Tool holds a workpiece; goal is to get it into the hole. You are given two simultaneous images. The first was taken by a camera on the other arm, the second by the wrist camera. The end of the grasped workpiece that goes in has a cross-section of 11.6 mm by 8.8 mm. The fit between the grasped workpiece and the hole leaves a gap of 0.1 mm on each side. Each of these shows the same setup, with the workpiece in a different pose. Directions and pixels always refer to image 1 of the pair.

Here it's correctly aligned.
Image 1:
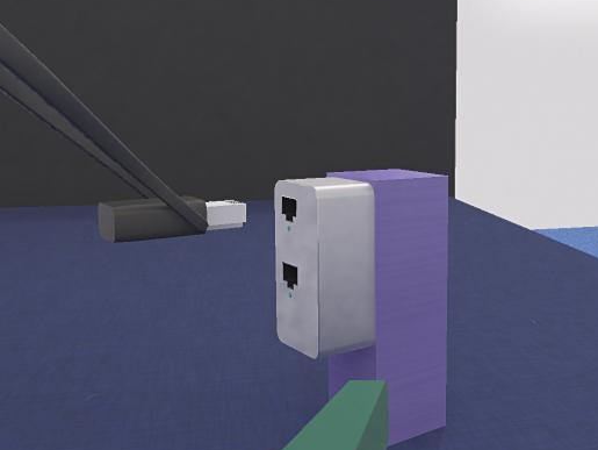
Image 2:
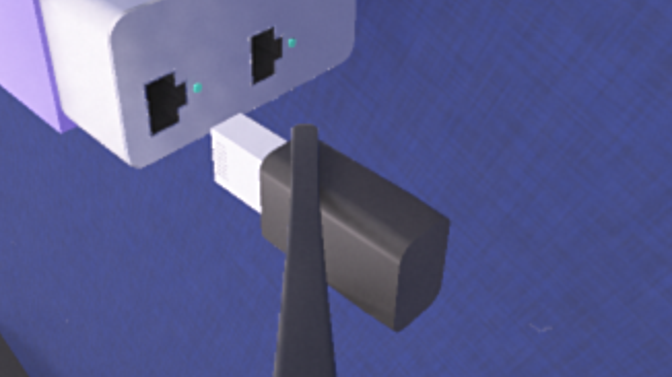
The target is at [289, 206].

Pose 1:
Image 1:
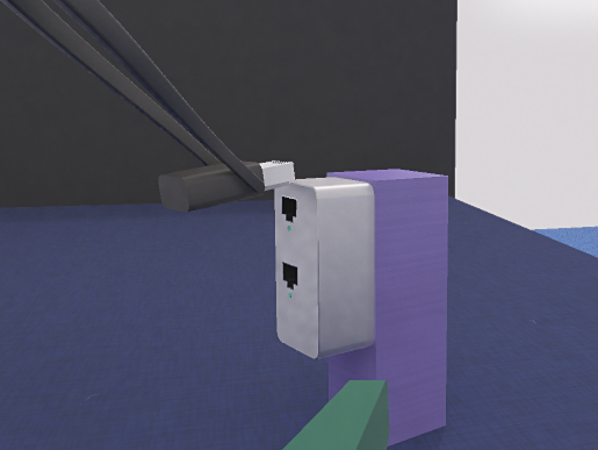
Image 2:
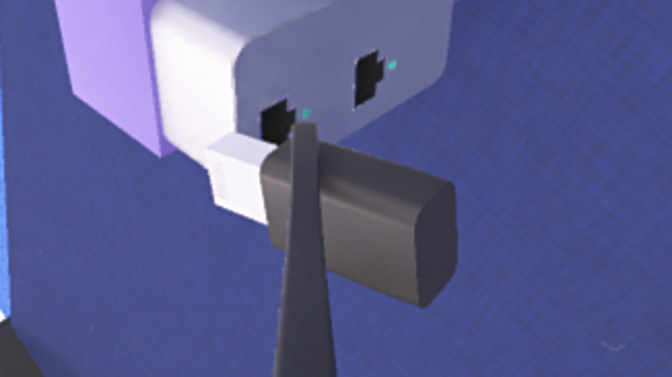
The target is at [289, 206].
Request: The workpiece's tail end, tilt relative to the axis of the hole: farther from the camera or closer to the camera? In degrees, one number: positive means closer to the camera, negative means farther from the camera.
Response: 8

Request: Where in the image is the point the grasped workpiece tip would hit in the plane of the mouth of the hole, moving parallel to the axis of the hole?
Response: [288, 169]
